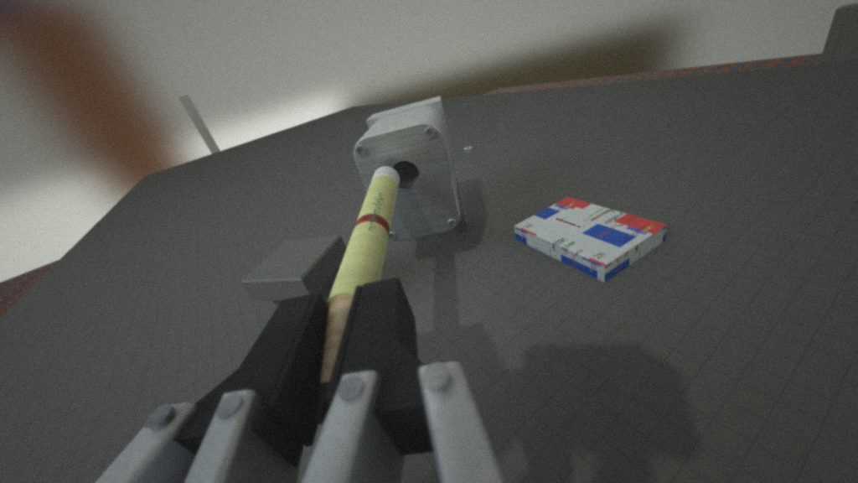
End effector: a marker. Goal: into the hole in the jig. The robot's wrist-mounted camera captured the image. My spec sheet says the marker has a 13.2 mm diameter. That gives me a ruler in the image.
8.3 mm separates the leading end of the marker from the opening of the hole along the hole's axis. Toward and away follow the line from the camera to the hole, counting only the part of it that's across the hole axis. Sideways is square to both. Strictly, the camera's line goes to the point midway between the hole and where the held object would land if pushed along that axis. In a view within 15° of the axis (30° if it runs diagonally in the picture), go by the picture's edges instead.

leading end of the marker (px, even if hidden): [386, 178]
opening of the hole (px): [405, 175]
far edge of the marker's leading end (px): [383, 187]
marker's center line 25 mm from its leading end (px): [380, 200]
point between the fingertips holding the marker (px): [349, 310]
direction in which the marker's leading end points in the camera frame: [0.00, -0.56, 0.83]
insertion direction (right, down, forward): [0.04, -0.51, 0.86]
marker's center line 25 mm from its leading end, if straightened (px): [378, 197]
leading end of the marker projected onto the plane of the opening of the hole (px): [389, 172]
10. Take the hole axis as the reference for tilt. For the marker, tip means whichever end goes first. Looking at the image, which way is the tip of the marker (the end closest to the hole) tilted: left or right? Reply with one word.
left
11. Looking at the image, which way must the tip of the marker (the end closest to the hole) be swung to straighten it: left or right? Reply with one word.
right
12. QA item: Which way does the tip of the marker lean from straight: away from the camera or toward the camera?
The tip leans 2.6° toward the camera.
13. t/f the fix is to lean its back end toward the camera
true
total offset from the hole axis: 8.6 mm
